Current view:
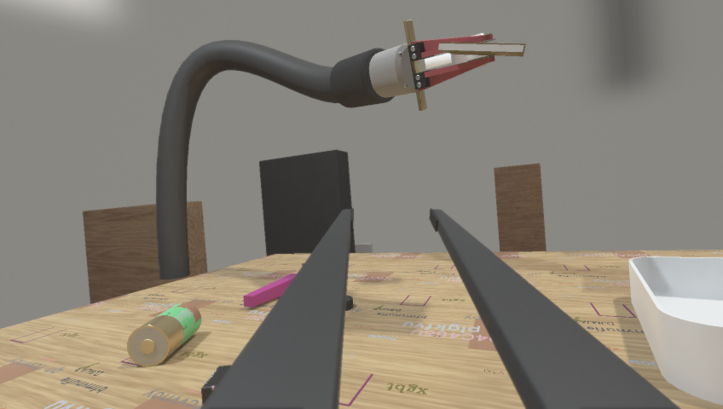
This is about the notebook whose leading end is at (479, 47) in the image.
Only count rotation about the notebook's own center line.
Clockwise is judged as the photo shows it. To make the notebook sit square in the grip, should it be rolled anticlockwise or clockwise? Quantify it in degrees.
15.6° anticlockwise

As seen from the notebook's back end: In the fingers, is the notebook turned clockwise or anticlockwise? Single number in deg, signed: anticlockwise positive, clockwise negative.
+15.6
